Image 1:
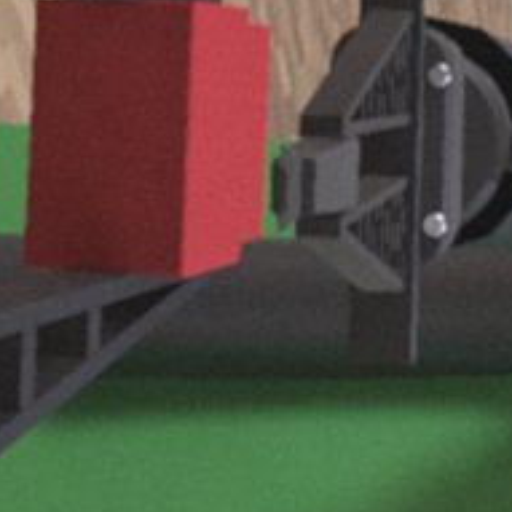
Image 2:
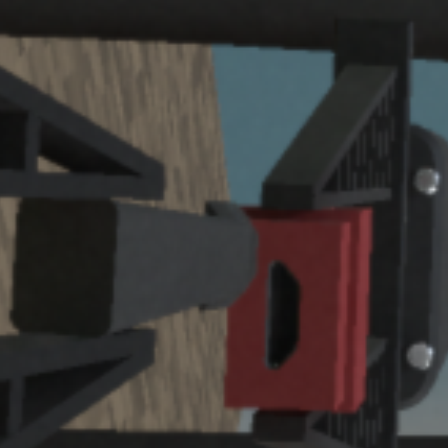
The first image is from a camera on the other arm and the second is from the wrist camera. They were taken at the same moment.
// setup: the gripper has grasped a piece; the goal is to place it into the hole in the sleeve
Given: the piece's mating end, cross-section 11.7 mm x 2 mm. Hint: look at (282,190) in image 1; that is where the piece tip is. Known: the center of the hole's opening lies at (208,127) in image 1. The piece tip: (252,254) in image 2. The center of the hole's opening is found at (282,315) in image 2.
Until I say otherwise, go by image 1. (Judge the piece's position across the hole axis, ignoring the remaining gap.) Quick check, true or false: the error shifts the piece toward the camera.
False
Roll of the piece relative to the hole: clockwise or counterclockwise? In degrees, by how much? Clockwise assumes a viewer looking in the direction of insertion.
0.9° clockwise
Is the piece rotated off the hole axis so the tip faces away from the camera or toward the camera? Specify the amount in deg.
11.5° toward
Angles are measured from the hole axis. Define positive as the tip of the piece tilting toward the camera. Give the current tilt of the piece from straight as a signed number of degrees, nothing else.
11.5
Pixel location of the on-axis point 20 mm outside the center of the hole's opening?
(273,123)
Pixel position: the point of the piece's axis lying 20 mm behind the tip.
(305,181)
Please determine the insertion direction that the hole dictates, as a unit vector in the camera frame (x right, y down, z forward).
[-0.18, -0.03, -0.98]
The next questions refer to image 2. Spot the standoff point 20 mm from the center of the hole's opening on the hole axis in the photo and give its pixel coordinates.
(258,329)
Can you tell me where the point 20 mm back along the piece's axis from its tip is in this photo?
(181,258)
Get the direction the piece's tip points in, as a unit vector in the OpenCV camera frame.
[0.16, 0.05, 0.99]
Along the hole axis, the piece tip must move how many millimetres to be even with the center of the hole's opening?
25 mm
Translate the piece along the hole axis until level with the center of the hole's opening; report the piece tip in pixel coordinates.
(283,245)
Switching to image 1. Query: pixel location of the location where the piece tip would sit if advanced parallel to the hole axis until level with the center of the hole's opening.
(202,206)
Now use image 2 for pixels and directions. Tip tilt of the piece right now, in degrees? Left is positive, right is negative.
-11.5°
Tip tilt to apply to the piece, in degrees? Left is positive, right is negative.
+11.5°
